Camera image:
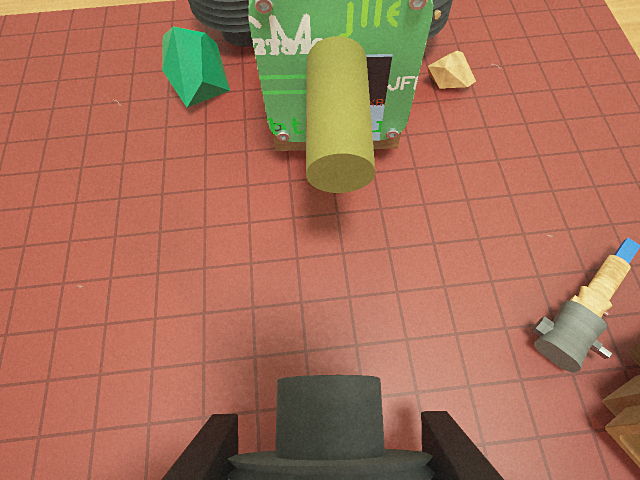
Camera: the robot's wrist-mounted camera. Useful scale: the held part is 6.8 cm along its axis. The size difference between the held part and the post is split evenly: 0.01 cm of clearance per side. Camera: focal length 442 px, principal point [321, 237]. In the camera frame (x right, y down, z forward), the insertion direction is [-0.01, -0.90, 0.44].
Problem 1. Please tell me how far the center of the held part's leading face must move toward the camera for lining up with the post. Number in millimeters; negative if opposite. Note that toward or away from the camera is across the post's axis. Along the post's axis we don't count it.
+19.8
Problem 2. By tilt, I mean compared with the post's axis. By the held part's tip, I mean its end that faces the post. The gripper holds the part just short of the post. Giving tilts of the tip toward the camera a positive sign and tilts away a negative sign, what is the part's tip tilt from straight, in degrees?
+4.3°
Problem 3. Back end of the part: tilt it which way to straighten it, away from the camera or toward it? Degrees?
Toward the camera, 4.3°
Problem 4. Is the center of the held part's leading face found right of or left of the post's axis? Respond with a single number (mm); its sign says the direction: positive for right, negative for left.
-4.8
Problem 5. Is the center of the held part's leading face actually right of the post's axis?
No
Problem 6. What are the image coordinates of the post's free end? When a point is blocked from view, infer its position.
[340, 174]
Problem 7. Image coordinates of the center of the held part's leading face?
[328, 379]
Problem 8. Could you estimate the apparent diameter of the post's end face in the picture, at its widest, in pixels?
69 px
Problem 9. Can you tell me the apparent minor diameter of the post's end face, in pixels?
39 px
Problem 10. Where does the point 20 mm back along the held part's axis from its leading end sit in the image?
[330, 460]
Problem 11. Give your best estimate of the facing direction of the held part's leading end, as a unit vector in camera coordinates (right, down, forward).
[-0.01, -0.93, 0.37]
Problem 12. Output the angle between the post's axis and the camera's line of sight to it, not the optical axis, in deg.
55.8 degrees
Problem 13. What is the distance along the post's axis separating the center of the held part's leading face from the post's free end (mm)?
53.3 mm
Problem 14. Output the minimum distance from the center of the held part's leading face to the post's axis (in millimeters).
20.3 mm
